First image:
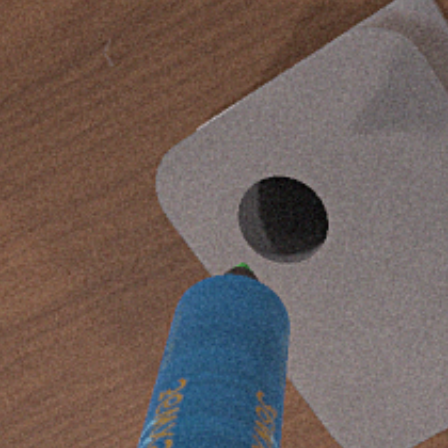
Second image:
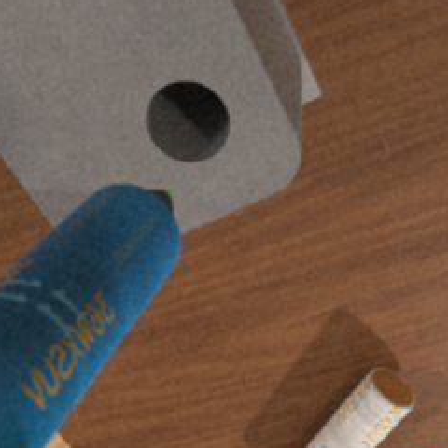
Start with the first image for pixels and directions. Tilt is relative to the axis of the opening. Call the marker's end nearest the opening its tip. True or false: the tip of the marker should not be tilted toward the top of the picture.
True
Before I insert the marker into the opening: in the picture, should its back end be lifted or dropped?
Lifted
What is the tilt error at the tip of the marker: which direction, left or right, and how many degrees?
Left, 10°
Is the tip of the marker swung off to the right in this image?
No.
